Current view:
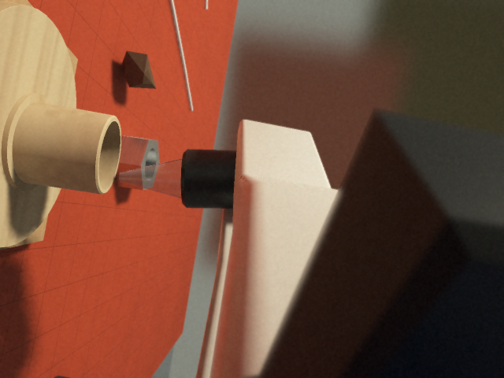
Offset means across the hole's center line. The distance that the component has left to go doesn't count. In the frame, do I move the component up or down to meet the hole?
up

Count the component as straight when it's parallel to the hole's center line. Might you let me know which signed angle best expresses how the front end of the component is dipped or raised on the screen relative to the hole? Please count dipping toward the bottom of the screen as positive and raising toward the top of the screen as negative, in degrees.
+8°

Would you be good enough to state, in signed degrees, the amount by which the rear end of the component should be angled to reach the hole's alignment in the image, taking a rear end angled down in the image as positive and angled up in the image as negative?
+8°

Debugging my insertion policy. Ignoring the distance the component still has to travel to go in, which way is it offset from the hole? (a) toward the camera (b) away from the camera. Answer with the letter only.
b

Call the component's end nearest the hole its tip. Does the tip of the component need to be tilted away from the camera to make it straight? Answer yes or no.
no

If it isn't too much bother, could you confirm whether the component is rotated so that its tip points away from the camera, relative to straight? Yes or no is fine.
Yes
